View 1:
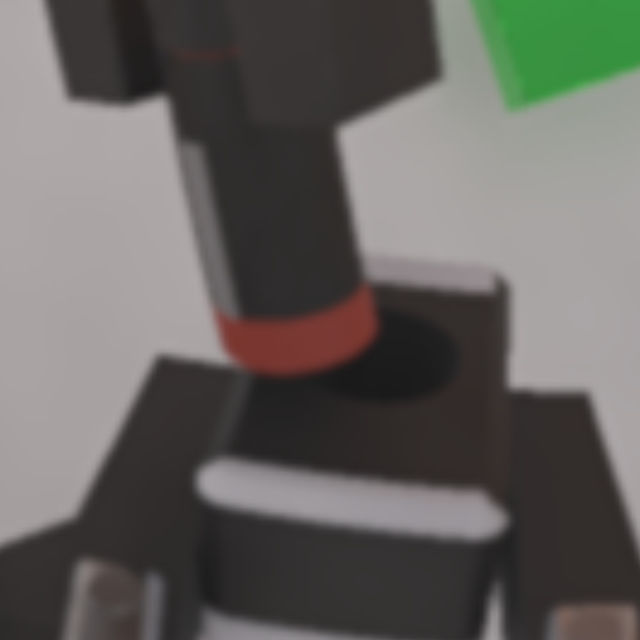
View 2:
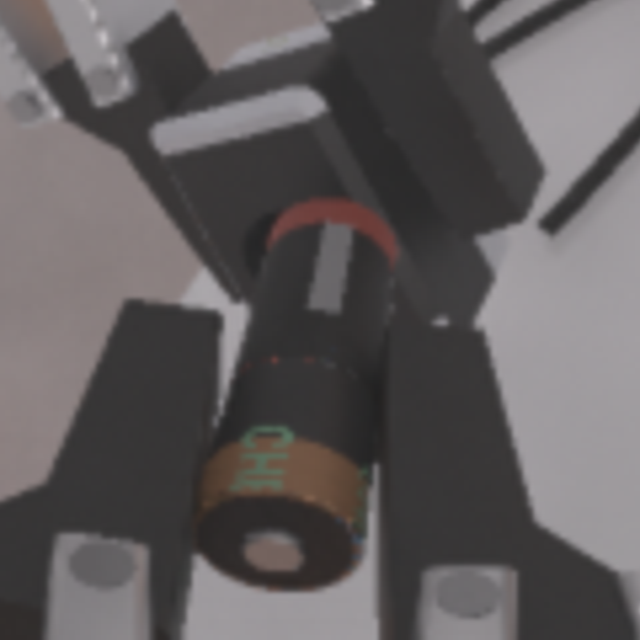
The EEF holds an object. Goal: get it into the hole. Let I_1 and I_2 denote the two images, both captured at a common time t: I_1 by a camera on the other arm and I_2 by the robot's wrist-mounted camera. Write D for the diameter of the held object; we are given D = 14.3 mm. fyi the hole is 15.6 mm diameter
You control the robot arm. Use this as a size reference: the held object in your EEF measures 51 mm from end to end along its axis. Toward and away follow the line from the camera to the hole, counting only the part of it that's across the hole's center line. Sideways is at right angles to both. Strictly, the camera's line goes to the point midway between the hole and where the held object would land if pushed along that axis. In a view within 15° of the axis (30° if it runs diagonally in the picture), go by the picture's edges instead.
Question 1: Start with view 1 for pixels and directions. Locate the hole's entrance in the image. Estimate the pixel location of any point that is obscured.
(377, 352)
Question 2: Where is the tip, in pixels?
(298, 336)
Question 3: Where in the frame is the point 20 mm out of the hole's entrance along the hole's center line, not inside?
(391, 182)
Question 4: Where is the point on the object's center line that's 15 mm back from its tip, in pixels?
(268, 196)
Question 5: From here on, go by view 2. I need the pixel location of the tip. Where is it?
(333, 246)
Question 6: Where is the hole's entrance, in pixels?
(302, 263)
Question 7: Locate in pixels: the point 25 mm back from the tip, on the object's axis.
(308, 375)
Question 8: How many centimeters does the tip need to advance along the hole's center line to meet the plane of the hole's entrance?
0.30 cm
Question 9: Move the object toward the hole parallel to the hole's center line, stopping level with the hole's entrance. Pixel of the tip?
(342, 234)
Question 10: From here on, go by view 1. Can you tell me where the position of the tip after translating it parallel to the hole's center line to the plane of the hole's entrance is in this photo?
(297, 359)
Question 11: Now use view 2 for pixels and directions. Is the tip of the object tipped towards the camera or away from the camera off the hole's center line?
Away
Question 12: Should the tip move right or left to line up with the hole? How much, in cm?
0.18 cm left
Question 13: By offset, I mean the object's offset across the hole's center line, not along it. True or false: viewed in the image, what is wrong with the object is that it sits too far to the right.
True
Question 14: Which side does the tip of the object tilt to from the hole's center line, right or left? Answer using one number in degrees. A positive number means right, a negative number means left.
-13
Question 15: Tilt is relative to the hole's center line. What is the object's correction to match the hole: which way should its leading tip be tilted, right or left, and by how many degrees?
Right, 13 degrees
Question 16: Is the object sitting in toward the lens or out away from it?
in
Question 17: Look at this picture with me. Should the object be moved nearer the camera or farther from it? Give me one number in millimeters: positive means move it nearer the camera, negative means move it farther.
-7.4 mm
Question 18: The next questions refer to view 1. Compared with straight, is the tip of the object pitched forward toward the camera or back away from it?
The tip is pitched forward toward the camera.
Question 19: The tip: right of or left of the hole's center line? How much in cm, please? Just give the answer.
0.73 cm left
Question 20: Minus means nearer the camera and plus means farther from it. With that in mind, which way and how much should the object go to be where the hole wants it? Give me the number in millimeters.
+2.1 mm
